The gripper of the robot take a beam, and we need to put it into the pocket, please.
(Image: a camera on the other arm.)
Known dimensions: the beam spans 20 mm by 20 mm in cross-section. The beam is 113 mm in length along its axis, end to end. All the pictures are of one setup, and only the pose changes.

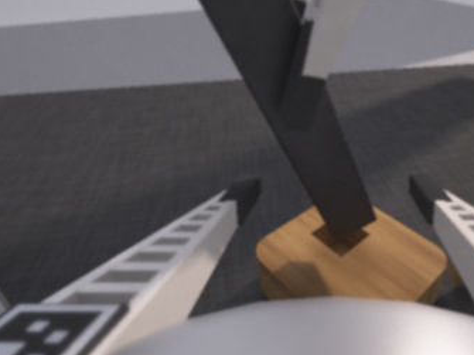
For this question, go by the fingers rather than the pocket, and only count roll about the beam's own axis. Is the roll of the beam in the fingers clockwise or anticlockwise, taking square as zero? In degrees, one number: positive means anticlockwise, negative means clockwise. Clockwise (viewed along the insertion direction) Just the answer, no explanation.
0
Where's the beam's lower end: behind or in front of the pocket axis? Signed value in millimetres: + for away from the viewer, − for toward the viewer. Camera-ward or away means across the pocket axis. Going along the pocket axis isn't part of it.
-7.6
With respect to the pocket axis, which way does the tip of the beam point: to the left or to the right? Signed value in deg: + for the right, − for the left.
18
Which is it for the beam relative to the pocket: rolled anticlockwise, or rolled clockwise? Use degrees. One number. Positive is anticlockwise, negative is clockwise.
-25
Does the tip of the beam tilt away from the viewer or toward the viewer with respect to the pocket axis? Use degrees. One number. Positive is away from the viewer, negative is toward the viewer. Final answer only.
13
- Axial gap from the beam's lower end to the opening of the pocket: 19.6 mm

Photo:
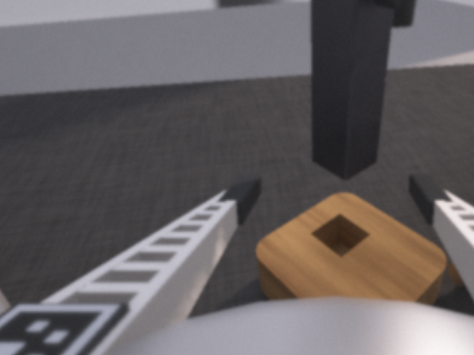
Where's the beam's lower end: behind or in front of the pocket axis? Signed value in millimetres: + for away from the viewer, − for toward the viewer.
0.0
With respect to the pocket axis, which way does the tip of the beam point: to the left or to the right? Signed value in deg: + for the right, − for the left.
0
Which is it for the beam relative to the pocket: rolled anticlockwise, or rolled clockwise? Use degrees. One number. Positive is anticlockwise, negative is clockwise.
0
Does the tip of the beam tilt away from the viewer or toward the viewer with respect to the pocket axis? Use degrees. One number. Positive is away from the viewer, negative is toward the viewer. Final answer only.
0
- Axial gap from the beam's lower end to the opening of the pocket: 42.3 mm

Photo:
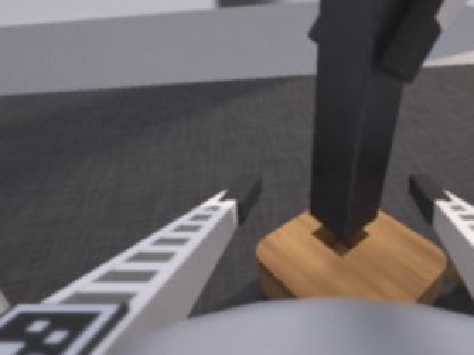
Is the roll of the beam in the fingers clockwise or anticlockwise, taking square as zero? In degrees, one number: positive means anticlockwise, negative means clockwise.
0
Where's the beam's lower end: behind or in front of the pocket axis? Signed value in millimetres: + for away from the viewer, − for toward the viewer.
-17.6
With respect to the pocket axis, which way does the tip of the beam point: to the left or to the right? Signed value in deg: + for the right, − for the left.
-3
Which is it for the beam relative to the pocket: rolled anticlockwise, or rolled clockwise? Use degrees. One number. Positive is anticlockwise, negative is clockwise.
-1
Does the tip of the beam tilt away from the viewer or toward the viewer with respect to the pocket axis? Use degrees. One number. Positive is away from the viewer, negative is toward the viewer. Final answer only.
2
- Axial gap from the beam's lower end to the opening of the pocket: 28.4 mm

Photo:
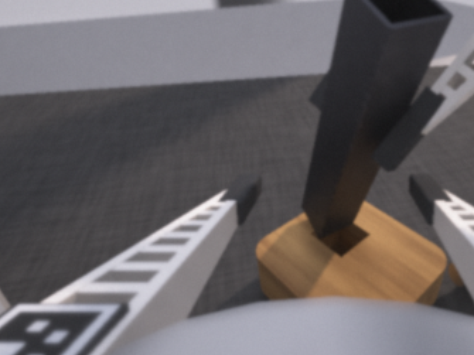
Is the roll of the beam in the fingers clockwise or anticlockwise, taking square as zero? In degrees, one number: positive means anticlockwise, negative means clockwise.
-14
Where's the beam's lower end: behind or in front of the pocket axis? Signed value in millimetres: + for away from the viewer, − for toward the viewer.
8.2
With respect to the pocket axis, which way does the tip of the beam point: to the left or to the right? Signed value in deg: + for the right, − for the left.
-9
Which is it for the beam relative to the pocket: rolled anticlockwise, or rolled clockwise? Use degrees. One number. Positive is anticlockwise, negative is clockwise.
-14
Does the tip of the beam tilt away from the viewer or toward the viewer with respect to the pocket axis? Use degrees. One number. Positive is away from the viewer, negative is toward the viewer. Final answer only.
20
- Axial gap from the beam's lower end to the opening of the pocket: 4.9 mm

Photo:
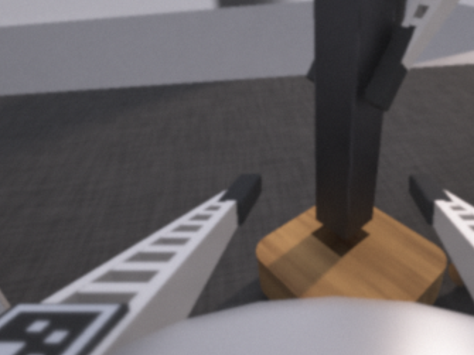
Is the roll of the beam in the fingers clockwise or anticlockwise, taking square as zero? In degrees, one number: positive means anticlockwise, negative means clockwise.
0
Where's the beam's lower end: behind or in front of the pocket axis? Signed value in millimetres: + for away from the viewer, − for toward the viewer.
2.5
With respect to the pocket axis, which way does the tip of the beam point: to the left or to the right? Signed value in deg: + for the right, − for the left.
0
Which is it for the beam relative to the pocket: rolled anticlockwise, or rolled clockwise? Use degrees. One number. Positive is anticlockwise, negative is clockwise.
2
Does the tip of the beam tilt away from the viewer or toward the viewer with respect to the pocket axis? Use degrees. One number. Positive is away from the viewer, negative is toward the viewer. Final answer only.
0
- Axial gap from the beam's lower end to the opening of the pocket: 7.8 mm

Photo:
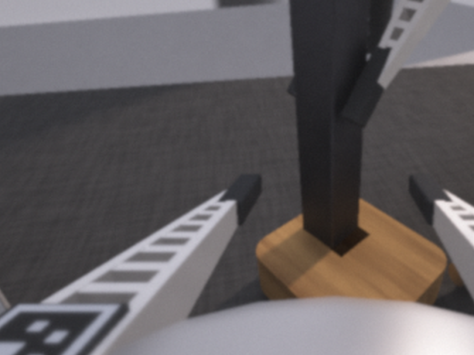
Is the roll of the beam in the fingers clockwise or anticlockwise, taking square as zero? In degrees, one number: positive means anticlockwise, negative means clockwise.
0
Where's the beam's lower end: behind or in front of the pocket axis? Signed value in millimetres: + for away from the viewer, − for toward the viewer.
3.8
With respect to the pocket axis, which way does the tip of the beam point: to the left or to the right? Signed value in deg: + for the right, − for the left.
2
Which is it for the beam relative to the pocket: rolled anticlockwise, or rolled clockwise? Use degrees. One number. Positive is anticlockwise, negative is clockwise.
3
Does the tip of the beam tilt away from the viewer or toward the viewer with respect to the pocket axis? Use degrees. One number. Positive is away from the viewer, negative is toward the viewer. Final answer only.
0
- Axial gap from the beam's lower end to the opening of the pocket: 0.5 mm

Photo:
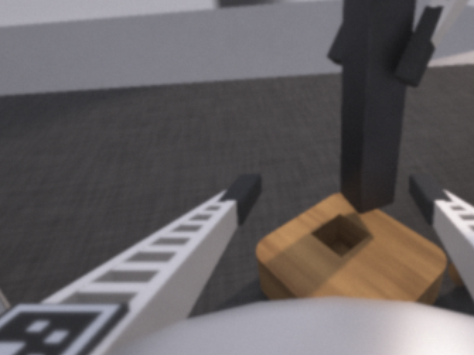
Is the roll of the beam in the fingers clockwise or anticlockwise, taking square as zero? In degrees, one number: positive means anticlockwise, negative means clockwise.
-23
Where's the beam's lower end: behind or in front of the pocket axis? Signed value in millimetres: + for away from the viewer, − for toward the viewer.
14.4
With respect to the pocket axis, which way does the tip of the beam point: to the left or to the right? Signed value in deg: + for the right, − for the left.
2
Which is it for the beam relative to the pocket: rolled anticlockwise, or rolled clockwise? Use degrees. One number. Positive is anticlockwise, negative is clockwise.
-18
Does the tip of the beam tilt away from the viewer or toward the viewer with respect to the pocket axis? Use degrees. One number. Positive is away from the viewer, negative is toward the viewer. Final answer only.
-2
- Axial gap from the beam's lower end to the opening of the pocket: 12.2 mm

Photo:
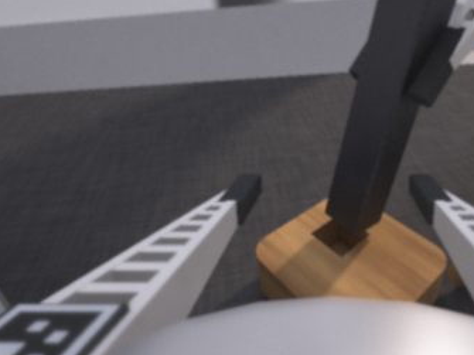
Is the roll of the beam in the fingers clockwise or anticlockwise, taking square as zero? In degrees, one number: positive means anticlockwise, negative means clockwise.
2
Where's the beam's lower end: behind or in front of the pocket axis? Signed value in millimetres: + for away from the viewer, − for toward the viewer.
2.8
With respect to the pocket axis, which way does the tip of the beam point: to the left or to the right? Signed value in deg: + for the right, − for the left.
-10
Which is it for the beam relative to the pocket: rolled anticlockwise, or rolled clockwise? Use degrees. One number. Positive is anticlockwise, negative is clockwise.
0
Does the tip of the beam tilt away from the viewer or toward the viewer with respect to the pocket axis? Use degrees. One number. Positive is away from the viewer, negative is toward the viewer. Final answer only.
-5
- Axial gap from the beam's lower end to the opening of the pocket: 9.2 mm
